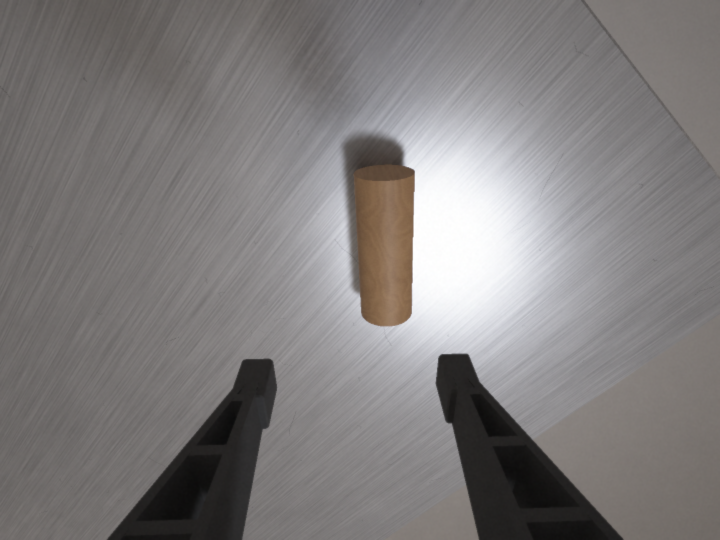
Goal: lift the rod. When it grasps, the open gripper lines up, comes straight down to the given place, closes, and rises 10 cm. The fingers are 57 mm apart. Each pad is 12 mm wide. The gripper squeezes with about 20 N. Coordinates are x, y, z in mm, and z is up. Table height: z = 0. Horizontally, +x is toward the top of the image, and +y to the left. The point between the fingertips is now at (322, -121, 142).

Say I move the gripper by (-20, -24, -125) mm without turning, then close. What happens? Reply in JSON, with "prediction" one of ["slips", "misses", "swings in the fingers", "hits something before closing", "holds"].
{"prediction": "holds"}
